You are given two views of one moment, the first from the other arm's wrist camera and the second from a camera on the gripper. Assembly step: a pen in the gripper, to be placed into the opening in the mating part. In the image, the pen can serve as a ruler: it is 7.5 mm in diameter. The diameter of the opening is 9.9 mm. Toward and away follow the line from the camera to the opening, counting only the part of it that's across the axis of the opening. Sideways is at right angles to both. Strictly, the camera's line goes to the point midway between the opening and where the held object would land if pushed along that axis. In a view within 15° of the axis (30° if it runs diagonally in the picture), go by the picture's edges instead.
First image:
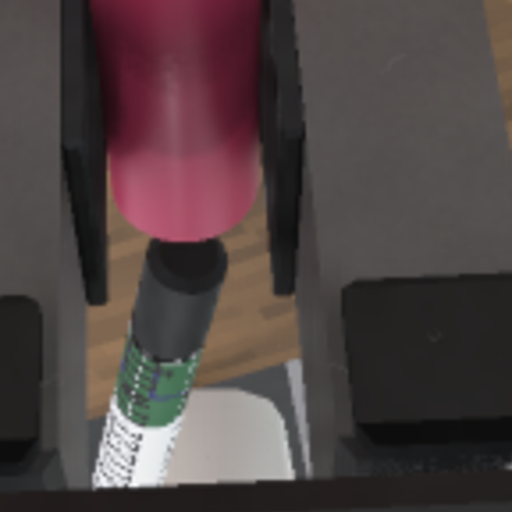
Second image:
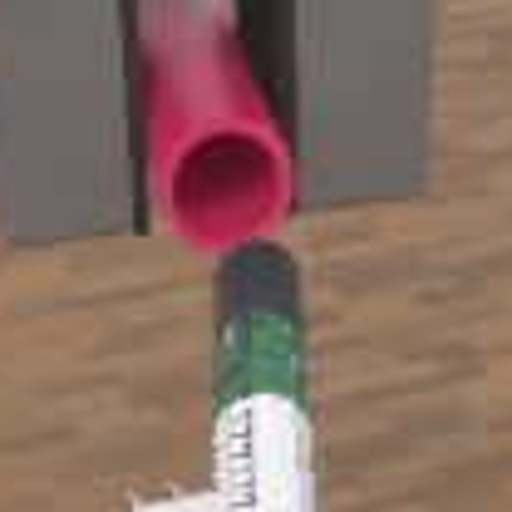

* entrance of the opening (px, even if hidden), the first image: (184, 177)
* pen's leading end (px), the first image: (189, 252)
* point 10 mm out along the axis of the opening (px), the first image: (187, 240)
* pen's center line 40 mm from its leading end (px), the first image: (136, 449)
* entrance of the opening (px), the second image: (226, 187)
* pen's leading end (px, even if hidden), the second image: (257, 276)
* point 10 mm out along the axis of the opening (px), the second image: (246, 238)
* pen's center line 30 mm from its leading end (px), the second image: (263, 457)
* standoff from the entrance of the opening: 1.4 cm
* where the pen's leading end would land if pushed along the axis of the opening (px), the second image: (227, 202)
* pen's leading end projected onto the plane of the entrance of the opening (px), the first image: (184, 164)
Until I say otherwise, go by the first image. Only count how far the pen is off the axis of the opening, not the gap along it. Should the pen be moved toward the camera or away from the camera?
toward the camera
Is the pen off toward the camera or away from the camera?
away from the camera
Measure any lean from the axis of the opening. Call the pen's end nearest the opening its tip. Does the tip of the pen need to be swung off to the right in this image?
No.
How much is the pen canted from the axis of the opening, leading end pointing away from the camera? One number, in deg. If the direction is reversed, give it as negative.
1
